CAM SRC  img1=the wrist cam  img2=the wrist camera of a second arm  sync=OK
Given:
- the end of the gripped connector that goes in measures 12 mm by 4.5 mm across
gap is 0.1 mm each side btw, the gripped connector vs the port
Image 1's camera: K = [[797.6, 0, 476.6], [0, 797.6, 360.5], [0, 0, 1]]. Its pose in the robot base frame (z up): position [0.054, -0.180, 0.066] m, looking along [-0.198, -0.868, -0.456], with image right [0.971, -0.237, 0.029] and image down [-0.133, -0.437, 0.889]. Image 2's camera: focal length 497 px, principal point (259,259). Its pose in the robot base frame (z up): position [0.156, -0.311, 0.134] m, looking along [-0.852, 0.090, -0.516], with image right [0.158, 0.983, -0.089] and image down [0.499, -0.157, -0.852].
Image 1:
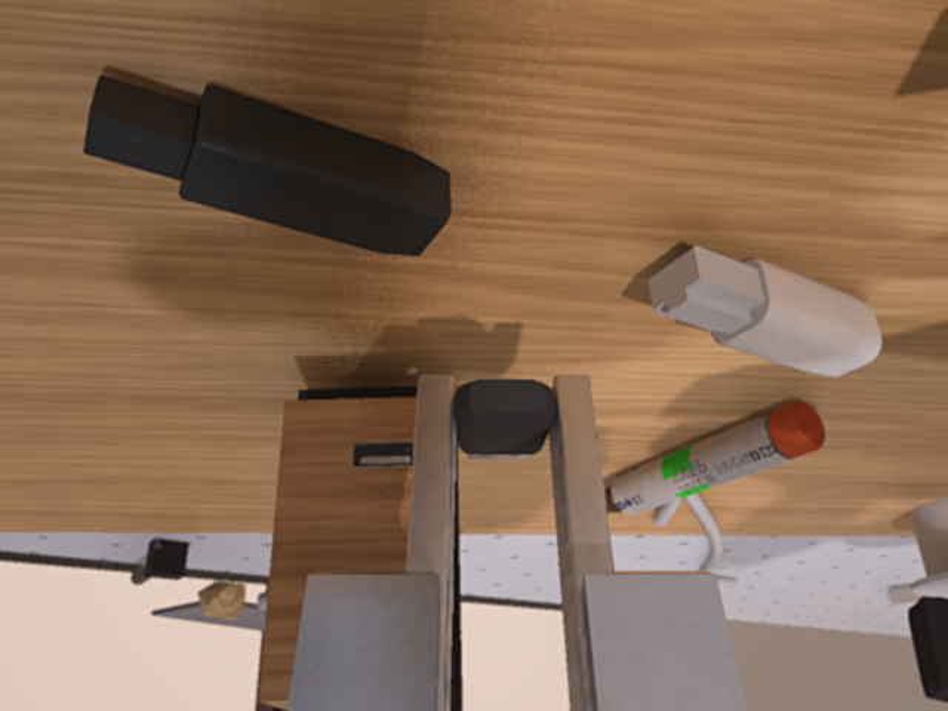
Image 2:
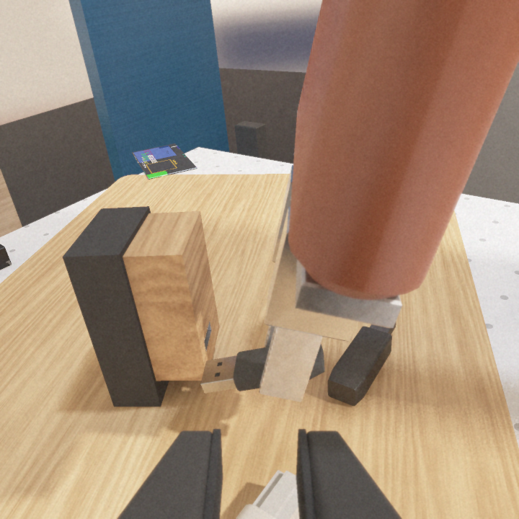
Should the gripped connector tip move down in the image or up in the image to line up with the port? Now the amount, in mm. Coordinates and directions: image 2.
up, 14.6 mm
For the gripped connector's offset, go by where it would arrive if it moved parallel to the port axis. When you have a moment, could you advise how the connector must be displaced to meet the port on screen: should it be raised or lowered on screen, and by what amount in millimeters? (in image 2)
Raised, 14.6 mm
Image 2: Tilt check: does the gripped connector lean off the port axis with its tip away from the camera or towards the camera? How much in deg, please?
away, 7°
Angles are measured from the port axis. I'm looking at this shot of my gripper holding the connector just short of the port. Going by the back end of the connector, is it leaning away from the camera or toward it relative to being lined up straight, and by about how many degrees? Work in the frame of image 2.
Toward the camera, 7°
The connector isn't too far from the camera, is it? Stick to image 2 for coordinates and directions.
No, it isn't.
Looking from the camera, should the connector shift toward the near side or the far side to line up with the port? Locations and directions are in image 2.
Far side
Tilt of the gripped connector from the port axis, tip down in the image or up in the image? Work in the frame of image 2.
down
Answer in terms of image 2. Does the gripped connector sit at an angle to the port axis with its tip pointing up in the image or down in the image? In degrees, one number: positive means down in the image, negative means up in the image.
8
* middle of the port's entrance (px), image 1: (384,454)
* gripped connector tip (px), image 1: (499,447)
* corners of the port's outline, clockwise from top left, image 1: (353,443), (416,442), (416,464), (352,466)
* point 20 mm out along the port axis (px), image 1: (373,413)
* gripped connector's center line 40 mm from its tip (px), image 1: (505,398)
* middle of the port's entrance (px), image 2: (207,336)
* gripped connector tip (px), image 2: (205,376)
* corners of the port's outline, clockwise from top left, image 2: (209,321), (211,330), (206,351), (204,341)
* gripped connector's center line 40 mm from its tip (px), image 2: (318,358)
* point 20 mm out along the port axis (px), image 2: (259,335)
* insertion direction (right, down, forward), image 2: [-0.99, 0.03, 0.11]
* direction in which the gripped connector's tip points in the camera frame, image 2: [-0.96, 0.20, 0.20]
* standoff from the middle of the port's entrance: 2.9 mm
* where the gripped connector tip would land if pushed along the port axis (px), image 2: (196,376)
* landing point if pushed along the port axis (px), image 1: (499,453)
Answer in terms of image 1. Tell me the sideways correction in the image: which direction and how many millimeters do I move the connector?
Left, 22.1 mm
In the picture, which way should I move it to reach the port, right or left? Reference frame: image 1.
left
